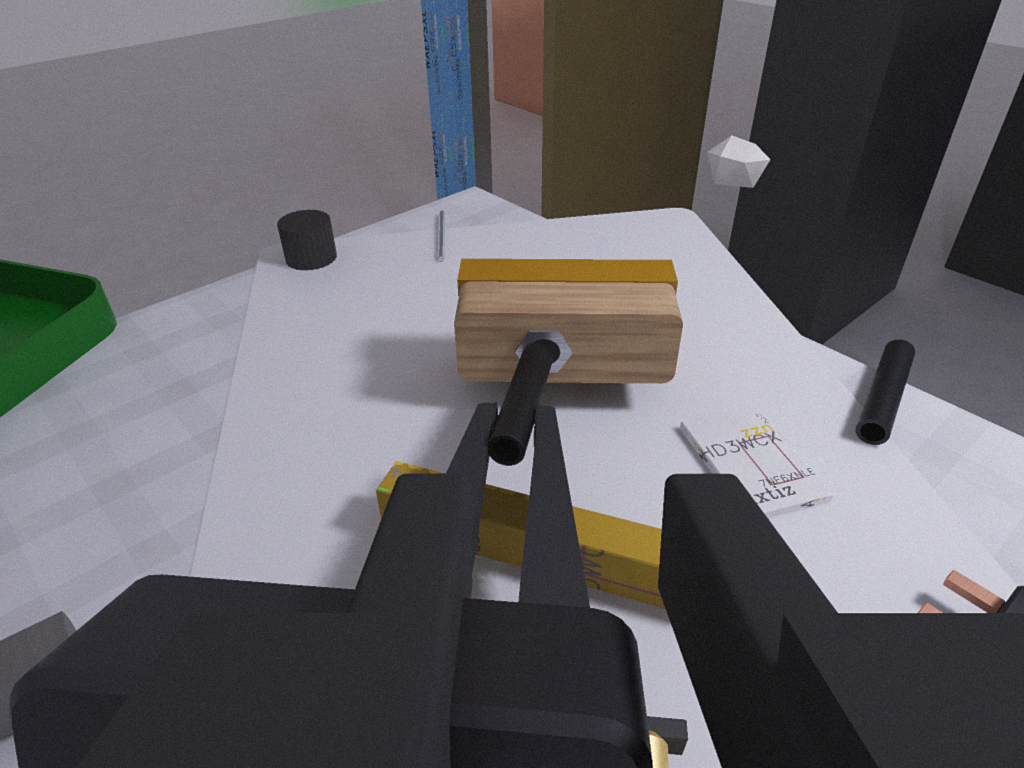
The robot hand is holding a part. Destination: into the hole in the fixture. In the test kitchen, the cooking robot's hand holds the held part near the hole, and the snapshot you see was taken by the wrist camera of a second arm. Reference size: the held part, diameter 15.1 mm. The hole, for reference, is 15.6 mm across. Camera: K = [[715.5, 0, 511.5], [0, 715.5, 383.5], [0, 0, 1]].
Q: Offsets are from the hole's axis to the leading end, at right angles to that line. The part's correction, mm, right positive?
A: 3.0 mm

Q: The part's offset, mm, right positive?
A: -3.0 mm

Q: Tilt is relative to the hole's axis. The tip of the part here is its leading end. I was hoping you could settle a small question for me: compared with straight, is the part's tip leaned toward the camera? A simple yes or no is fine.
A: No

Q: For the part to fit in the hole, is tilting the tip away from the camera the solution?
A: No

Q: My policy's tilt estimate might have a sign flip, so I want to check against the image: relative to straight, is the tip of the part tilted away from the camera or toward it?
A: The tip is tilted away from the camera.

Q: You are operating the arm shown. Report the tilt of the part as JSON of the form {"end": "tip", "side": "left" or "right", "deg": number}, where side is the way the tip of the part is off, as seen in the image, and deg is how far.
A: {"end": "tip", "side": "right", "deg": 9}

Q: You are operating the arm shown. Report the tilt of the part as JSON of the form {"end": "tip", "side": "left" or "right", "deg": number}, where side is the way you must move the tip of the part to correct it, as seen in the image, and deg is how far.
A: {"end": "tip", "side": "left", "deg": 9}

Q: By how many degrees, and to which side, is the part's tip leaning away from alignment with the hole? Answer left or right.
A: 9 degrees, right

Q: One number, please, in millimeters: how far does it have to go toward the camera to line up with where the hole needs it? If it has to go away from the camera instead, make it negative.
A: +1.2 mm

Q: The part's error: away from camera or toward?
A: Away from the camera.
